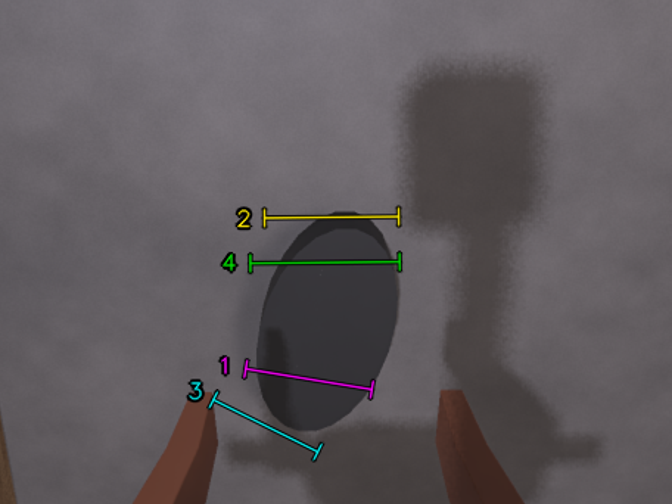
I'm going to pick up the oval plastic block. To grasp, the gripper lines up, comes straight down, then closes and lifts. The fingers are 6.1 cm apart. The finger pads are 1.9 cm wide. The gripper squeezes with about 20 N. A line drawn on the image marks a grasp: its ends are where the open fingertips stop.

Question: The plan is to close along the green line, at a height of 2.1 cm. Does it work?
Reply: No.
